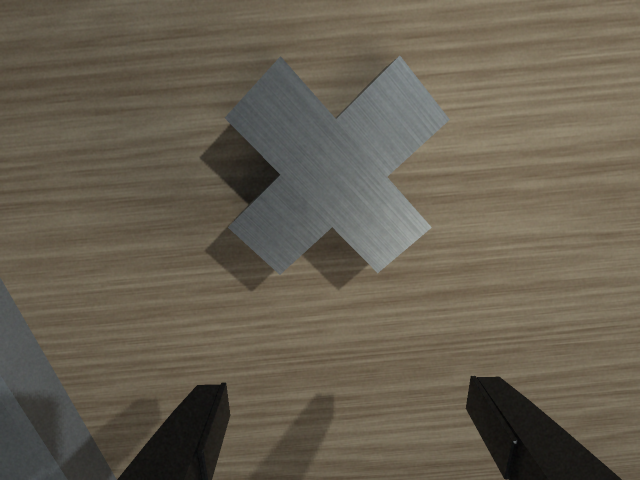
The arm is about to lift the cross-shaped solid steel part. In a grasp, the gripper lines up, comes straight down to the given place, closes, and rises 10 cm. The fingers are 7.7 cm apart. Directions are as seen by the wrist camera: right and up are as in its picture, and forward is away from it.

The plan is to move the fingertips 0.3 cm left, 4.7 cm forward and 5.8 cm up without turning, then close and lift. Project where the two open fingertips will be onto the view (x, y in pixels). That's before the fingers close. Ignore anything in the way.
(248, 224) and (415, 221)

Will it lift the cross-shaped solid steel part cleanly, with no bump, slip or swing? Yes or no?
No
